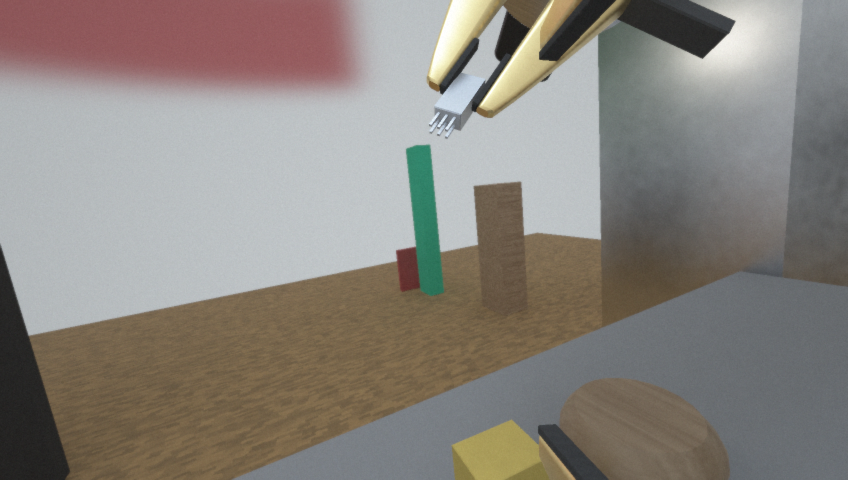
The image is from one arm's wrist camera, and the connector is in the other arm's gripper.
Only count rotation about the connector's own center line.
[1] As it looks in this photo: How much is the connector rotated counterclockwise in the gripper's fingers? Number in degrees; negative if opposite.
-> 11
